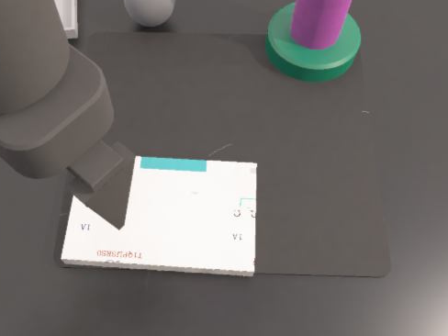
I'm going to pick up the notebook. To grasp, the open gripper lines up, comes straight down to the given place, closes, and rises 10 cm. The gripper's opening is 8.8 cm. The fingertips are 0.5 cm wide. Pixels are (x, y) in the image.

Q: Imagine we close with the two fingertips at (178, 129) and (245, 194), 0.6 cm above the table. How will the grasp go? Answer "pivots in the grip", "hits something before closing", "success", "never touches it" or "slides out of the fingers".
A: hits something before closing
